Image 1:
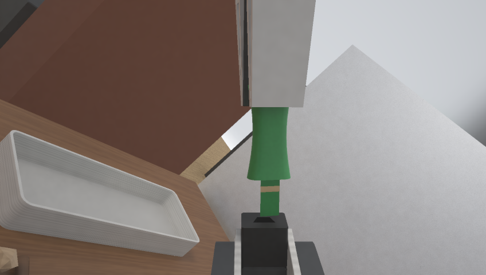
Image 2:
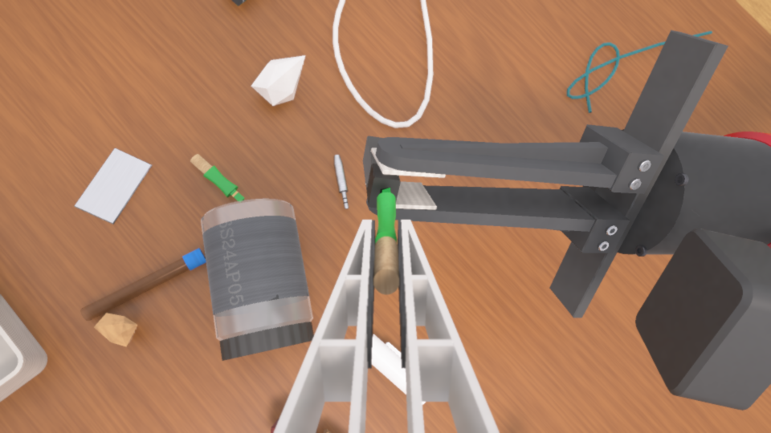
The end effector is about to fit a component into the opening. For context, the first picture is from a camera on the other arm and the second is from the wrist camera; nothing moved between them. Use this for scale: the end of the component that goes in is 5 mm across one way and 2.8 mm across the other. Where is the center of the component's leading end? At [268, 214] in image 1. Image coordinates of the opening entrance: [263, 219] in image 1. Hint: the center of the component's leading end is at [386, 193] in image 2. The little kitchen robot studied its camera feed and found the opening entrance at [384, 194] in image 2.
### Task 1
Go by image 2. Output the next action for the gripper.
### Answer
Swing the component's tail end 5° right and 3° away from the camera, pivoting on its tip. Roll it 12° clockwise, as seen from its tail end. Move the component 0.7 mm left and 0.9 mm away from the camera. Then guide it straight in.
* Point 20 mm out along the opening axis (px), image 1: [264, 145]
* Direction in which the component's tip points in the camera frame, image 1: [-0.01, 0.99, 0.11]
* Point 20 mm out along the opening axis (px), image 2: [390, 225]
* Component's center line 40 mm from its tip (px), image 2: [386, 263]
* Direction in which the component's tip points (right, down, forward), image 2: [0.00, -0.50, 0.87]
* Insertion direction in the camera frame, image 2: [-0.10, -0.52, 0.85]
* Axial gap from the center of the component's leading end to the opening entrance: 1.7 mm
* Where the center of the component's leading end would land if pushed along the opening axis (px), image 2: [386, 191]
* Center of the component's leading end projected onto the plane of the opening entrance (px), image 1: [268, 220]

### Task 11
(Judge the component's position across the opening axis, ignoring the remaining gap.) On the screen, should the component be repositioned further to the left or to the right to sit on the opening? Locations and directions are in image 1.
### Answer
It should be repositioned further to the left.

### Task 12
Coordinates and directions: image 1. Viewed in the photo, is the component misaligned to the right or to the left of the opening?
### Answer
Right
